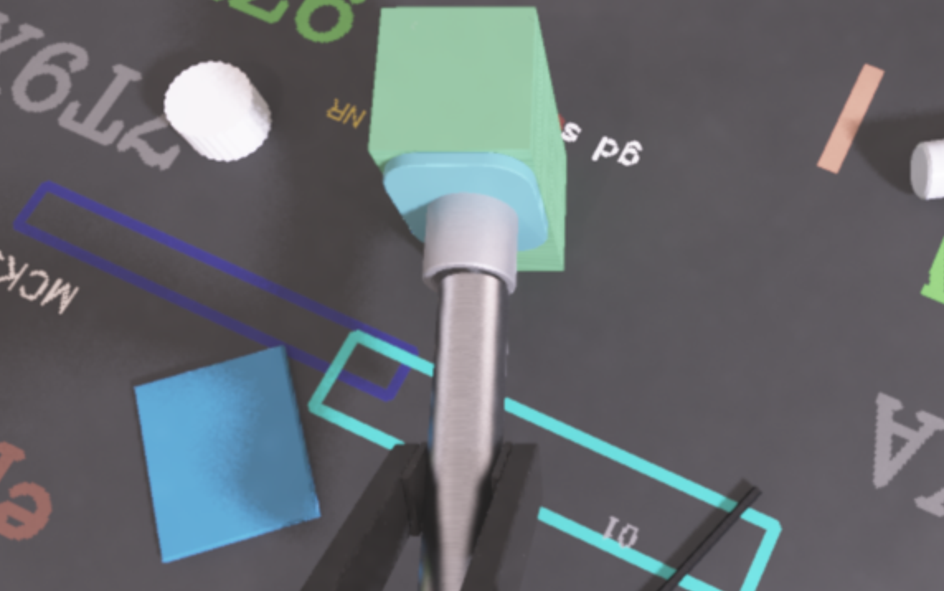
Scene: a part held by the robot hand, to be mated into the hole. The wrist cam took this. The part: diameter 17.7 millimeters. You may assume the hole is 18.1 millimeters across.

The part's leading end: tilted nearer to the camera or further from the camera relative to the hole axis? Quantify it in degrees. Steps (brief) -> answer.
Leading end at (474, 291)
50 mm back along its center line: (464, 478)
If it were straight, that would be at (463, 483)
The difference has a component of 3.9 px nearer to the camera
At about 0.78 px/mm, that's 3.9 / 0.78 = 5.0 mm
Its rear end leans asin(5.0 / 50) = 6° that way, so its leading end points further from the camera
Answer: Further, 6°

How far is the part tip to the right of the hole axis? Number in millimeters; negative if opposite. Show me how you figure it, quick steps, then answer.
Leading end at (474, 291), hole at (469, 284)
Gap along the axis ≈ 2.7 mm
Pushed straight in, it lands at (474, 281)
Its miss has a component of 5.0 px to the right
Scale that way ≈ 4.0 px/mm
Offset = 5.0 / 4.0 = 1.2 mm
Answer: 1.2

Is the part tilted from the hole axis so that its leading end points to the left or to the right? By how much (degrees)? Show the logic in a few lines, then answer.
Leading end at (474, 291)
50 mm back along its center line: (464, 478)
If it were straight, that would be at (463, 483)
The difference has a component of 0.2 px to the right
At about 4.32 px/mm, that's 0.2 / 4.32 = 0.0 mm
Its rear end leans asin(0.0 / 50) = 0° that way
Answer: 0°
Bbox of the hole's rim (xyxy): [433, 268, 505, 298]
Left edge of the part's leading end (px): (438, 287)
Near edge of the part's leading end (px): (475, 273)
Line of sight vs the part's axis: 61°
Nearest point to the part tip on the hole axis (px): (469, 293)
